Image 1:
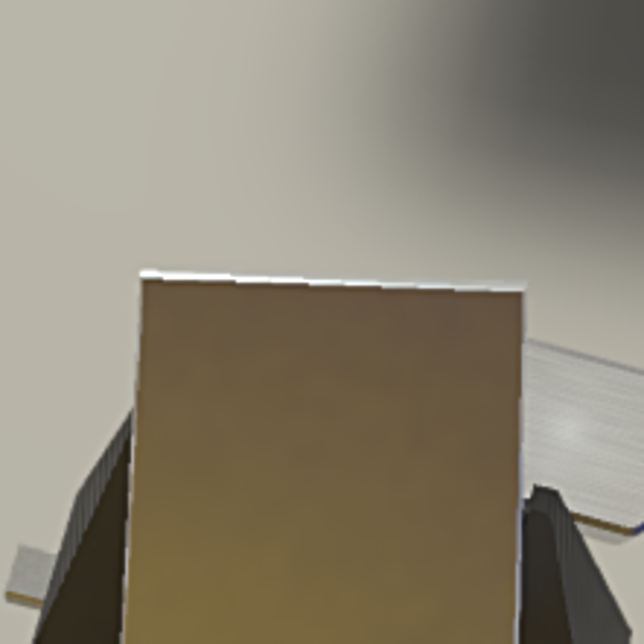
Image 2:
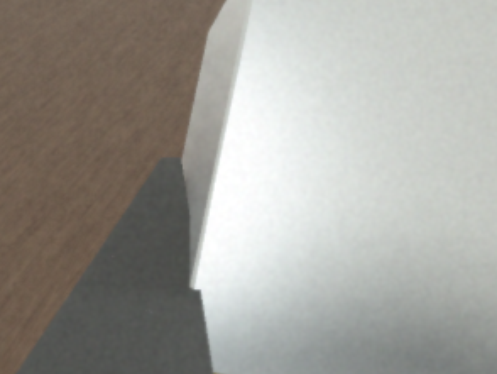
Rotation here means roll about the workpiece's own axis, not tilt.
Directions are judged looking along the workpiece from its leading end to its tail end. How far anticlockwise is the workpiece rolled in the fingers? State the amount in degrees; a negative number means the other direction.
11

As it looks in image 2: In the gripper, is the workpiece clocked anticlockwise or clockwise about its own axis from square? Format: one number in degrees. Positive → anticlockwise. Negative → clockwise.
-11

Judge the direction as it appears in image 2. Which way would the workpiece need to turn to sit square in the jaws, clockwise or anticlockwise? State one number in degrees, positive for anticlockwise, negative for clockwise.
11

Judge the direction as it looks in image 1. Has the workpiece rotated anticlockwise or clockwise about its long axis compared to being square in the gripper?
anticlockwise
